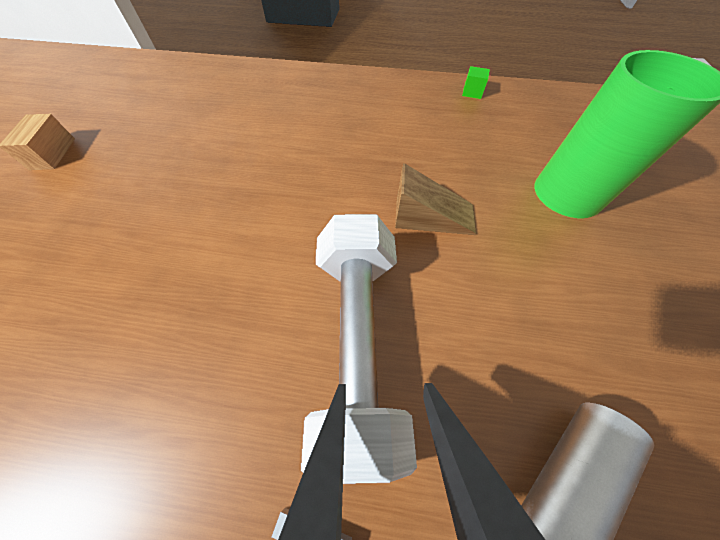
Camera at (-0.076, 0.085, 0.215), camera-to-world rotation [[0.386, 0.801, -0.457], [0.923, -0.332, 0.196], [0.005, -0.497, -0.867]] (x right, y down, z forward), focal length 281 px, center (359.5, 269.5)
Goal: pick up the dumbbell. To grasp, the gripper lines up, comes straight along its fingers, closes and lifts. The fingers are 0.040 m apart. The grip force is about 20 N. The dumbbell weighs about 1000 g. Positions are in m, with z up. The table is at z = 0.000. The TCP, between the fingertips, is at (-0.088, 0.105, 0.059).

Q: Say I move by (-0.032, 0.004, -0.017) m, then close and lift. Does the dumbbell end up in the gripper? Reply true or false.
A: false

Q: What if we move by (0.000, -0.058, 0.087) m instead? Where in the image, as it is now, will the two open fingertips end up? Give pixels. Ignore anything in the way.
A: (64, 455) and (261, 452)

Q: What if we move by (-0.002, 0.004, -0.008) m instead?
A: (351, 384) and (424, 383)
